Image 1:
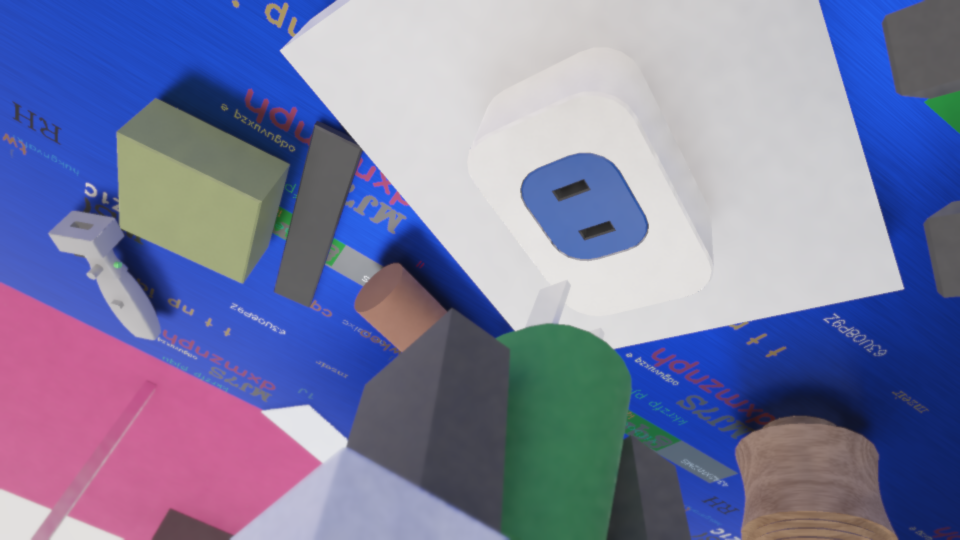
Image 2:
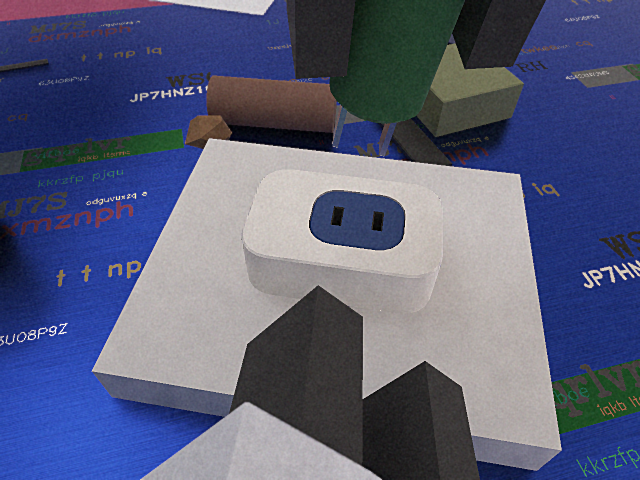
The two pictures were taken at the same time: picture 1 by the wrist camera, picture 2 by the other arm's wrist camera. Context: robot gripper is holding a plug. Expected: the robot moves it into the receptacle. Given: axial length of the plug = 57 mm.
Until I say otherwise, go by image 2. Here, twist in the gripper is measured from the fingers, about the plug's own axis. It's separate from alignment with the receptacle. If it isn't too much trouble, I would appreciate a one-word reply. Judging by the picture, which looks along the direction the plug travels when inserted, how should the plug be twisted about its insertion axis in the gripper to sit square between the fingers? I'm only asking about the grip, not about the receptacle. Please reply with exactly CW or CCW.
CCW

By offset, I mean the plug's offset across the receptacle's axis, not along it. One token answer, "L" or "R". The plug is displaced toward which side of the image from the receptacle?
L

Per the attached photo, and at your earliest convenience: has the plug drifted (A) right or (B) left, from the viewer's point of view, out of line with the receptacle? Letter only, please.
B

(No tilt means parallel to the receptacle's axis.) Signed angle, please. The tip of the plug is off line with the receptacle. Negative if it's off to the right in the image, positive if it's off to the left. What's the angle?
9°

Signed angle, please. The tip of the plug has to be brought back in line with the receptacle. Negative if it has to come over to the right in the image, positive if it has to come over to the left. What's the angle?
-9°

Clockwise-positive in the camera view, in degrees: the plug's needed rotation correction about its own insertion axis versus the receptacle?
5°

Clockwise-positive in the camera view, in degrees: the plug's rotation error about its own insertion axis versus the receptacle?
-5°

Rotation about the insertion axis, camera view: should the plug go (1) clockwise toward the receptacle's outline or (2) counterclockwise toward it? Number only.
1
